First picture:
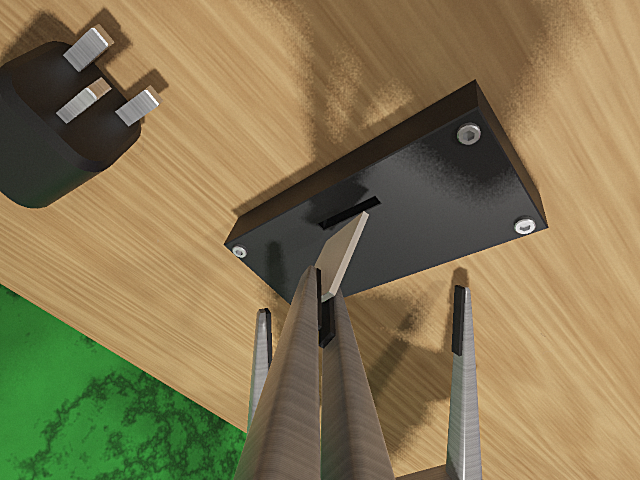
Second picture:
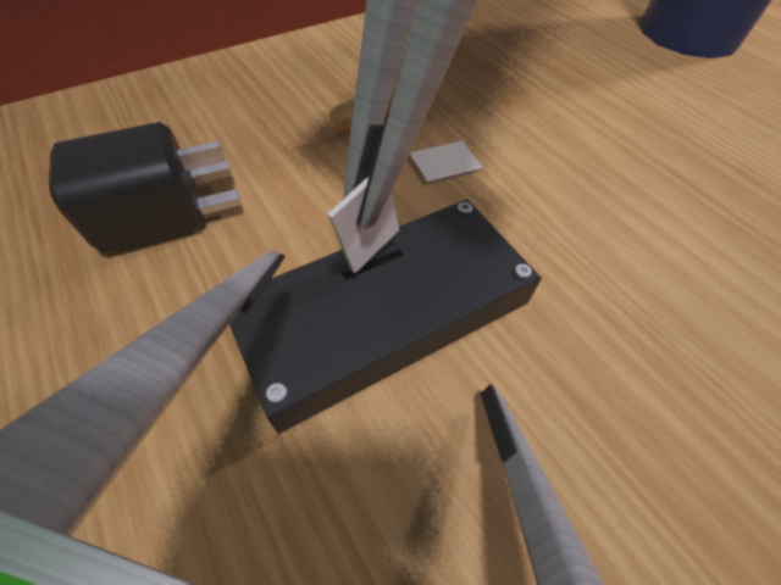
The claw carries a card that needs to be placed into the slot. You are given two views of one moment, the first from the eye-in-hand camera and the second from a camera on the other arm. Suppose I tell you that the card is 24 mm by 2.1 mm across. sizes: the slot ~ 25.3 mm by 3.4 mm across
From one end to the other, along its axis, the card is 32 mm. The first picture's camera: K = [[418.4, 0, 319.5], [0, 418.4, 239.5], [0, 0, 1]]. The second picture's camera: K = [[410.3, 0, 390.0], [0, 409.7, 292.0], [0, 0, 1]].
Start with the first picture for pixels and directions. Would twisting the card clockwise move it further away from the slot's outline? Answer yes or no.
No

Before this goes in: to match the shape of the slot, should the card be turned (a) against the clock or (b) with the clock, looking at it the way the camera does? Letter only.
b

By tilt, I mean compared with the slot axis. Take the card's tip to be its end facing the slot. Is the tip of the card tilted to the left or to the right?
The tip is tilted to the right.

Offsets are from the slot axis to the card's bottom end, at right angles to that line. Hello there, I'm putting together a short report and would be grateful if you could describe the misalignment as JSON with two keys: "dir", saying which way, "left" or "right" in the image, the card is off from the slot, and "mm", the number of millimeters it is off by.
{"dir": "right", "mm": 1}

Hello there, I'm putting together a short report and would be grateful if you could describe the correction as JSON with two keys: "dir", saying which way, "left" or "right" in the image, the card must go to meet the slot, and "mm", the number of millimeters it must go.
{"dir": "left", "mm": 1}

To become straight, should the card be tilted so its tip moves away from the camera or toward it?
It should be tilted so its tip moves away from the camera.

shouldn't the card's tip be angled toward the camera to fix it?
no
